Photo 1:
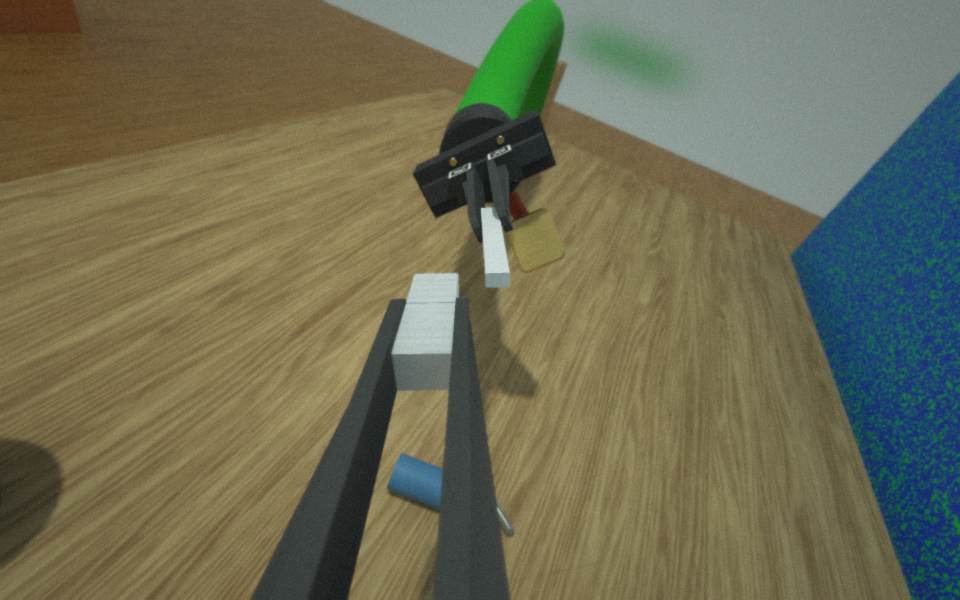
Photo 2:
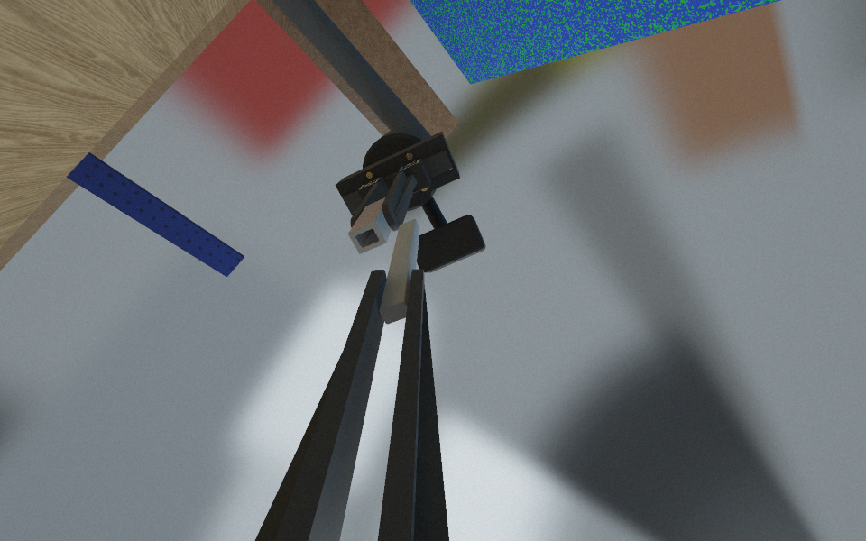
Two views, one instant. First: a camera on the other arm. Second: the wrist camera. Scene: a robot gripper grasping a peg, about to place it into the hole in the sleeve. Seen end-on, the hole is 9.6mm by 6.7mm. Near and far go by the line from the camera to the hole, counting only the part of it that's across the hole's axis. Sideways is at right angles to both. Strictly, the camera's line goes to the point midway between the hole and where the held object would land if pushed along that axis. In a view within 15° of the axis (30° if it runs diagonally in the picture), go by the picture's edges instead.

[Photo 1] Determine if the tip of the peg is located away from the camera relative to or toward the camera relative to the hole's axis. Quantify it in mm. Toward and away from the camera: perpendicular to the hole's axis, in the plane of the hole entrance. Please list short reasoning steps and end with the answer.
Photo 1: tip at (497, 280), hole at (437, 289)
Photo 2: tip at (409, 227), hole at (367, 238)
Let g be the gap along the axis, d the offset away from photo 1's camera, and s the offset to the right in photo 1
s ≈ 20.6 mm
In photo 1 it looks 6.4 mm out along the axis: 0.45 g - 0.88 d + 0.14 s = 6.4
In photo 2 it looks 14.7 mm across the axis (right is positive): -0.83 d + 0.56 s = 14.7
Solving: g = 0.4 mm, d = -3.8 mm
Answer: 3.8 mm toward
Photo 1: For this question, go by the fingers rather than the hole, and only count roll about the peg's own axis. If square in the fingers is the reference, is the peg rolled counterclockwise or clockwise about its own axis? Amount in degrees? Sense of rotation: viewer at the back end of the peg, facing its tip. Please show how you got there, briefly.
Across its tip, its midline runs from (485, 280) to (510, 279)
Square in the fingers, that would run from (486, 284) to (509, 275)
So it's rolled about 22° counterclockwise
Answer: 22° counterclockwise
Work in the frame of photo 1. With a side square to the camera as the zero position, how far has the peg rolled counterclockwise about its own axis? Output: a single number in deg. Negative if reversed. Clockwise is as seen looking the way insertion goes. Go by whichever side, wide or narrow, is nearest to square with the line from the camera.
+6
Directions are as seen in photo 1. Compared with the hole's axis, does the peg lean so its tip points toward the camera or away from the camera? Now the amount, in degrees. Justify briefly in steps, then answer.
Tip at (497, 280)
50 mm back along its center line: (491, 228)
If it were straight, that would be at (491, 232)
The difference has a component of 4.6 px toward the camera
At about 2.17 px/mm, that's 4.6 / 2.17 = 2.1 mm
Its back end leans asin(2.1 / 50) = 2° that way, so its tip points away from the camera
Answer: 2° away
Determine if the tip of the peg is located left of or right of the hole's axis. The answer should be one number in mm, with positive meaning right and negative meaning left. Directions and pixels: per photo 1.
+20.6
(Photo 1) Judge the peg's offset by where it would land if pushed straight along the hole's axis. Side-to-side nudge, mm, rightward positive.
-20.6 mm
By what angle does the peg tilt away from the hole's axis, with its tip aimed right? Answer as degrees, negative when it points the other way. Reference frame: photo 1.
0
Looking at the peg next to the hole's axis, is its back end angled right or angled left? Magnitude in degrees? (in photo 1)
0°
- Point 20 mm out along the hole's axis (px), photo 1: (440, 266)
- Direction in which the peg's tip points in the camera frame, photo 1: [0.02, 0.50, -0.86]
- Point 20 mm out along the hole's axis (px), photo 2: (358, 255)
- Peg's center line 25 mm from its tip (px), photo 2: (405, 249)
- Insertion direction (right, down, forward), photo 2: [0.02, -0.43, 0.90]
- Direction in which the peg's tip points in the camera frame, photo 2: [0.01, -0.46, 0.89]
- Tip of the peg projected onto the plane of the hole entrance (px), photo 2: (409, 226)
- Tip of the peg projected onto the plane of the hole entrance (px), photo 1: (497, 280)
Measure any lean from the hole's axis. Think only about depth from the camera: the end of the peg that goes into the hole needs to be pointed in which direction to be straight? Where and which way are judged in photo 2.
Away from the camera
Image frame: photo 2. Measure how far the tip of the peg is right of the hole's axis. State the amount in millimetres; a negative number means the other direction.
+16.4
